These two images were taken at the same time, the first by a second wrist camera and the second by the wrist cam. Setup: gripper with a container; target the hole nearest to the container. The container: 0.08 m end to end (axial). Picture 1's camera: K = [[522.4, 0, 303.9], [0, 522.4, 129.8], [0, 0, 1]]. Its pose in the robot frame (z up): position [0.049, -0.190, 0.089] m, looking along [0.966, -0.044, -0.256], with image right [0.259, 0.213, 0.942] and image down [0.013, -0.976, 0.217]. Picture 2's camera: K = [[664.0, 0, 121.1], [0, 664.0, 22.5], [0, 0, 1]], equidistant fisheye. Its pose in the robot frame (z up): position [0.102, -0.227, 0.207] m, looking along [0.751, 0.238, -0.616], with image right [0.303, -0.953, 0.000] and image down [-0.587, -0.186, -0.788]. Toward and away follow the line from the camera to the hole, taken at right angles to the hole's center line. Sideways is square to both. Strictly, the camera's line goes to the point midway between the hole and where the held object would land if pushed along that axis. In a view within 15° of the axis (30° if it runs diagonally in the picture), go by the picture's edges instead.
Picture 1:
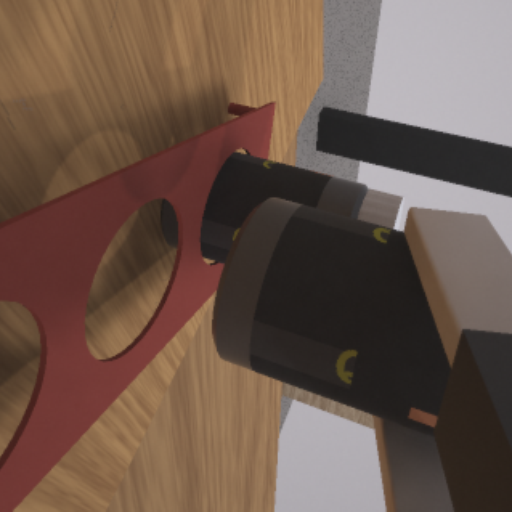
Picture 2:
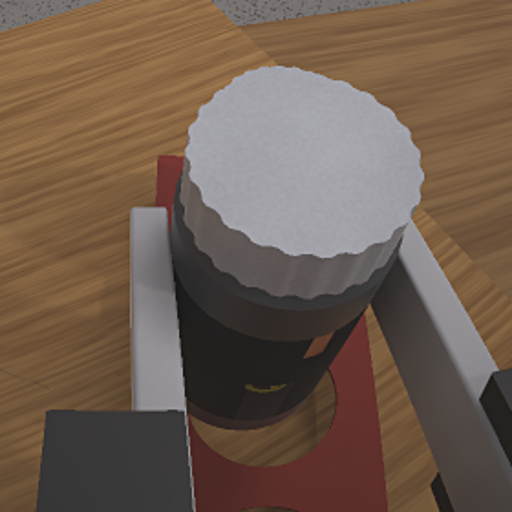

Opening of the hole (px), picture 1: (140, 277)
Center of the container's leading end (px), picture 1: (246, 273)
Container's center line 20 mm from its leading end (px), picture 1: (321, 297)
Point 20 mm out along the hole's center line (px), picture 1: (205, 298)
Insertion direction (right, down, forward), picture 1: [-0.94, -0.22, 0.26]
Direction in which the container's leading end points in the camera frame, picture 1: [-0.94, -0.22, 0.26]
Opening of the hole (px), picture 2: (262, 395)
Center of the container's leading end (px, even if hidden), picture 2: (239, 357)
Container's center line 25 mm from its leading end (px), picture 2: (255, 313)
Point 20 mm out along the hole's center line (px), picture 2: (276, 370)
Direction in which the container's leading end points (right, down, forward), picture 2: [0.00, 0.79, 0.62]
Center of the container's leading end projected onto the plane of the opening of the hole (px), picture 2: (223, 397)
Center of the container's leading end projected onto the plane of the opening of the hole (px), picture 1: (141, 240)
